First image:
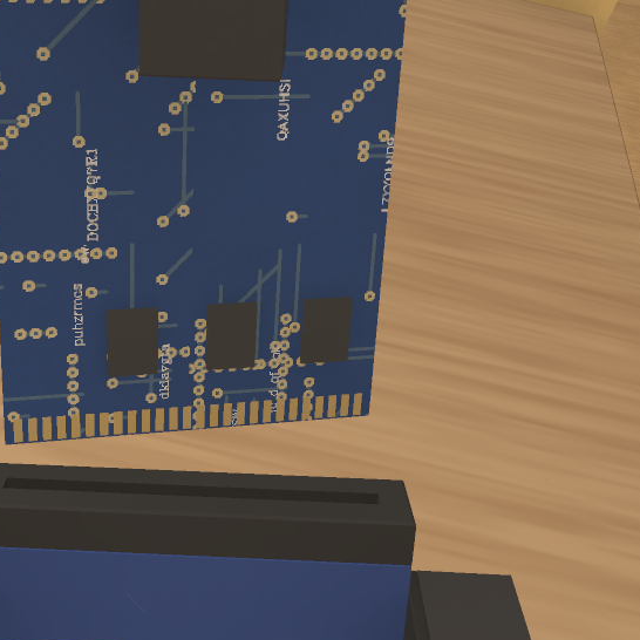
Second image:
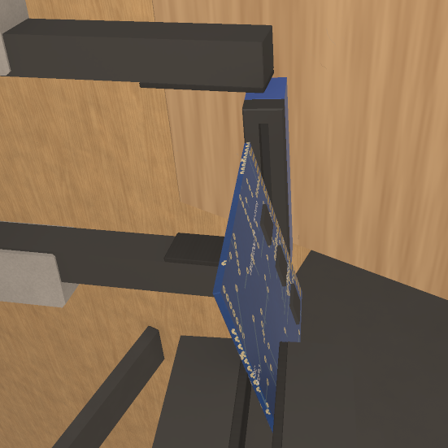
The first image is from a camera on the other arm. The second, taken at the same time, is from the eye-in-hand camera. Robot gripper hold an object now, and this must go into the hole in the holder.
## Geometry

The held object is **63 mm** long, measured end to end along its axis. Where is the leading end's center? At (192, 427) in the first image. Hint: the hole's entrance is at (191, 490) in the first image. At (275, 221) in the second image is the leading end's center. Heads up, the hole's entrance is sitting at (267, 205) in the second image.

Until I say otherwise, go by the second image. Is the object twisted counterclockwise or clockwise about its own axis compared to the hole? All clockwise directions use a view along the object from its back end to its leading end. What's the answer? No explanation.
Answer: Counterclockwise
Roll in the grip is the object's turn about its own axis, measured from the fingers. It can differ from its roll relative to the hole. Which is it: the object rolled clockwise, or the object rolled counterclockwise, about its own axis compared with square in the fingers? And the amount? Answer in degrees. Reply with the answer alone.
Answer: 18° counterclockwise
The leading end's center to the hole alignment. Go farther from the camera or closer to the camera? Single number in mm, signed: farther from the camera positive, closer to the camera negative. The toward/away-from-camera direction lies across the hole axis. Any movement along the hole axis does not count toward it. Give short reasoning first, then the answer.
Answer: The second image: leading end at (275, 221), hole at (267, 205)
The first image: leading end at (192, 427), hole at (191, 490)
Let g be the gap along the axis, d the offset away from the second image's camera, and s the offset to the right in the second image
s ≈ 2.7 mm
In the second image it looks 4.4 mm out along the axis: 0.54 g + 0.84 d - 0.01 s = 4.4
In the first image it looks 9.0 mm out along the axis: 0.84 g - 0.09 d + 0.53 s = 9.0
Solving: g = 9.0 mm, d = -0.5 mm
Final answer: 0.5
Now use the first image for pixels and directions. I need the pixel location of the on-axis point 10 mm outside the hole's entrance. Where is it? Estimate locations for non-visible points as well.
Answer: (192, 430)
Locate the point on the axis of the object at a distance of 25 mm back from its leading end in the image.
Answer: (196, 266)
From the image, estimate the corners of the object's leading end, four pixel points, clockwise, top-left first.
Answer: (10, 439), (360, 411), (364, 416), (10, 445)
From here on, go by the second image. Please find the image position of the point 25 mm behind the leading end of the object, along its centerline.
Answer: (269, 275)
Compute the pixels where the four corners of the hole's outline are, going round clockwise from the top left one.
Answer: (258, 123), (268, 123), (276, 277), (267, 277)
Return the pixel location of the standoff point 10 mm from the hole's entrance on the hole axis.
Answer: (265, 224)
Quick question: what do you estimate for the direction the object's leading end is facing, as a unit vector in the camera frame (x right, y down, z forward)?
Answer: [0.05, -0.49, 0.87]
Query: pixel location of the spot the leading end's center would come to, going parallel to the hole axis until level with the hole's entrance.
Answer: (276, 205)
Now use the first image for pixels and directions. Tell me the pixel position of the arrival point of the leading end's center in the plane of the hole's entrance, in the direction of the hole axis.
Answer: (191, 480)
